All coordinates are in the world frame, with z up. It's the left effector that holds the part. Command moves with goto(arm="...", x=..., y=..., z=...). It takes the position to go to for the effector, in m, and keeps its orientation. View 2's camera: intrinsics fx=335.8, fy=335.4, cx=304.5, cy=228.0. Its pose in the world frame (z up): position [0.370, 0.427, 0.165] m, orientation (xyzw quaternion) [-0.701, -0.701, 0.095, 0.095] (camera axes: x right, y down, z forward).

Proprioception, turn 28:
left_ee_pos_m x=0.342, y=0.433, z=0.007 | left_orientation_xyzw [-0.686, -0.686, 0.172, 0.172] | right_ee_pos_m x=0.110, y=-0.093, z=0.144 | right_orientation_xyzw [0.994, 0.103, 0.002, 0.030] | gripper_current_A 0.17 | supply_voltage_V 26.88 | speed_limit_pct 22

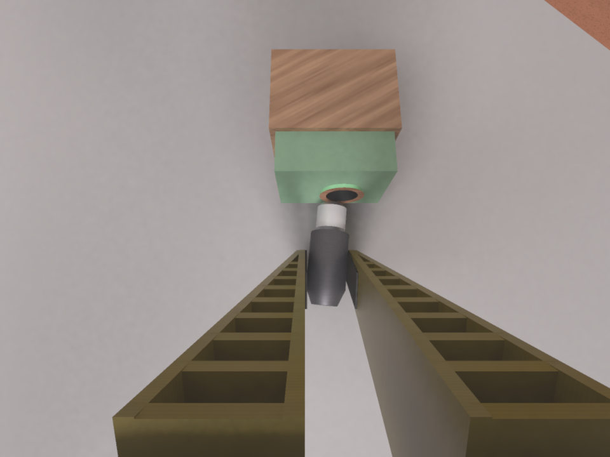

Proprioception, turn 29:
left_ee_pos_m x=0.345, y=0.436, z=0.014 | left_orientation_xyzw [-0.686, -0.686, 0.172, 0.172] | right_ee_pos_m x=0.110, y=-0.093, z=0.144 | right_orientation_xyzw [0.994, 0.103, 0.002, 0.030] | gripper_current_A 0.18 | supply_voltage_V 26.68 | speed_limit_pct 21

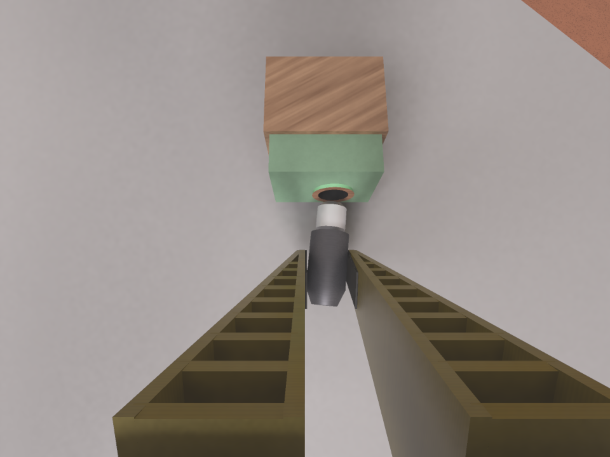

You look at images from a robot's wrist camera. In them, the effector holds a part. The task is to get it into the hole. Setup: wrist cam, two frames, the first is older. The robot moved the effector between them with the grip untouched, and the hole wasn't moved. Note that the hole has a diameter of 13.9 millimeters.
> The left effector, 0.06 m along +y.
goto(arm="left", x=0.345, y=0.496, z=0.014)
